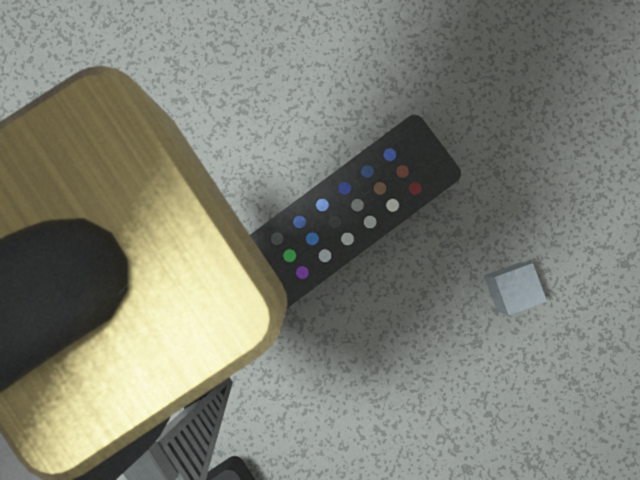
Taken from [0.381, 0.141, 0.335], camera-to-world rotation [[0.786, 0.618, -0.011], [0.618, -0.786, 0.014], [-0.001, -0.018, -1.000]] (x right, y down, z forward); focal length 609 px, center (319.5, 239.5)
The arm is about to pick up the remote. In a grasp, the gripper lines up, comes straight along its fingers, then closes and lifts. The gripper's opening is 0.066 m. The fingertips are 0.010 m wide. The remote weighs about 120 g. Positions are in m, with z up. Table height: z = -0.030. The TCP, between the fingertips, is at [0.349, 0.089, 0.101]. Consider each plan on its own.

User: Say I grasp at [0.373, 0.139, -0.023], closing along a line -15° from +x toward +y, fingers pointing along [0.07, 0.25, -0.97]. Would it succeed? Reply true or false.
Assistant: true

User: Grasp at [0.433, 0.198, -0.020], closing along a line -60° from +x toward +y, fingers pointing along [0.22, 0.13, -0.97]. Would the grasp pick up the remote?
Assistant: No

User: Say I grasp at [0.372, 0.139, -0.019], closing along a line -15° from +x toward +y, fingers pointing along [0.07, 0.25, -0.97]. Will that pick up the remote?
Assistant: Yes

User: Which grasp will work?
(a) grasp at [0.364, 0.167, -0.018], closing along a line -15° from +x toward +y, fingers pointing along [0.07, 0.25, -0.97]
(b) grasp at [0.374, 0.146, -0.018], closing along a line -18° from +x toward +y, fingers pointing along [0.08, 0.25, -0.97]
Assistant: (b)

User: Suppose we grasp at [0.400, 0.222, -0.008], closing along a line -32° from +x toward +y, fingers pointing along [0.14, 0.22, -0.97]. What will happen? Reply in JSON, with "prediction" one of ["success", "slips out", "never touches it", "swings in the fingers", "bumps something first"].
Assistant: {"prediction": "never touches it"}

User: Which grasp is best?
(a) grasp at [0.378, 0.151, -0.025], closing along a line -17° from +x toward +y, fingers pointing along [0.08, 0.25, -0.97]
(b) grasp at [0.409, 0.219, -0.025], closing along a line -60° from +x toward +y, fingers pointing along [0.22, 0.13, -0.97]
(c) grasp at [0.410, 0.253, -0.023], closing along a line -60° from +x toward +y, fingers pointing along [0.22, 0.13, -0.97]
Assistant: (a)

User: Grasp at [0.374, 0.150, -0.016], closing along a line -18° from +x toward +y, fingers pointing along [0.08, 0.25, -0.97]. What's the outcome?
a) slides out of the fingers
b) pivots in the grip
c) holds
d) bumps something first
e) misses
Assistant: c

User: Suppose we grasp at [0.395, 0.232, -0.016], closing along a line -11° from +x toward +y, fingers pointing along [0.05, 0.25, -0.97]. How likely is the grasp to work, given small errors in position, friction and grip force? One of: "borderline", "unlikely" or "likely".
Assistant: borderline

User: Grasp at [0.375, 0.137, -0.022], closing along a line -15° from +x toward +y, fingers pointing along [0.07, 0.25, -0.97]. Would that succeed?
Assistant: Yes.
